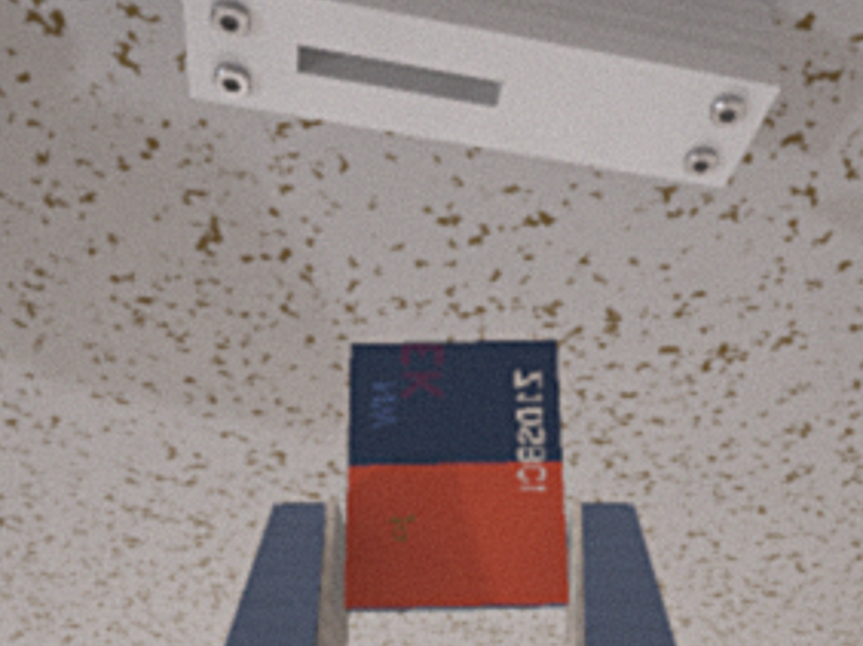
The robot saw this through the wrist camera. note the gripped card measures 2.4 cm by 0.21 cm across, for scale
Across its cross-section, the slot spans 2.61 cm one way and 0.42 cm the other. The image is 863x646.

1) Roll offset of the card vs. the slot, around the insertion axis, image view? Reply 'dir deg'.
ccw 12

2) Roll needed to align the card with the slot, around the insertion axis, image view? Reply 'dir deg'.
cw 12

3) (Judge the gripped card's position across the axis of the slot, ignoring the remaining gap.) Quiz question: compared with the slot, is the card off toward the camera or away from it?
Away from it

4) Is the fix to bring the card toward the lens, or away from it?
Toward the lens, 2.1 mm.

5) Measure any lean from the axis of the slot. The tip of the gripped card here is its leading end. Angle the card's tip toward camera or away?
away

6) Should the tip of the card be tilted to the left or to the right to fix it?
The tip should be tilted to the right.

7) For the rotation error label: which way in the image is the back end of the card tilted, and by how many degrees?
Right, 2°

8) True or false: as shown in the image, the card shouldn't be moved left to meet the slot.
False

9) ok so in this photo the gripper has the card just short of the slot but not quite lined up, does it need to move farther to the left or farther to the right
farther to the left
